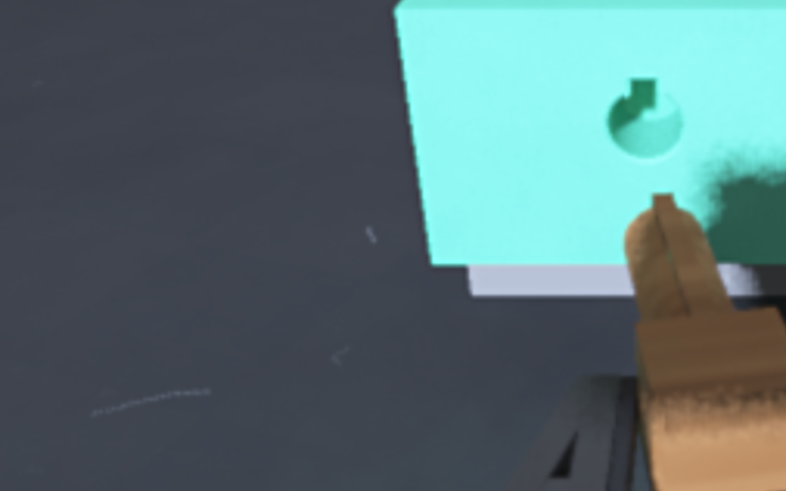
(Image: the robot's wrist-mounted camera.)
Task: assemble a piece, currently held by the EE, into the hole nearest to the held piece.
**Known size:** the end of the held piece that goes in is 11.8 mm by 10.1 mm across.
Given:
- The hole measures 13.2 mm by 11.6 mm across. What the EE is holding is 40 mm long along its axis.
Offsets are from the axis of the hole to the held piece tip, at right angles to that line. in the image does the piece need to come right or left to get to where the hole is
left
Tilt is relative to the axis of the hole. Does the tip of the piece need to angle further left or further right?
Further right
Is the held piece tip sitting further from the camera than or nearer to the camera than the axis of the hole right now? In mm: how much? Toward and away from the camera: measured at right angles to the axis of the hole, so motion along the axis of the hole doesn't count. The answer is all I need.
1.9 mm nearer
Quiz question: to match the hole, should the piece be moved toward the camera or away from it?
Away from it
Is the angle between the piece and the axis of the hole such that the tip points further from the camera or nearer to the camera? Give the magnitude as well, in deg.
2° further
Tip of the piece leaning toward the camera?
No
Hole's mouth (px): (645,126)
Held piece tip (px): (662,239)
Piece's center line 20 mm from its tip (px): (691,327)
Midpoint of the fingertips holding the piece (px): (717,394)
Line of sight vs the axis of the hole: 24°
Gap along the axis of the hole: 37.7 mm
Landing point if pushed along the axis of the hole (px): (673,118)
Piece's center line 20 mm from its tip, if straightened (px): (654,331)
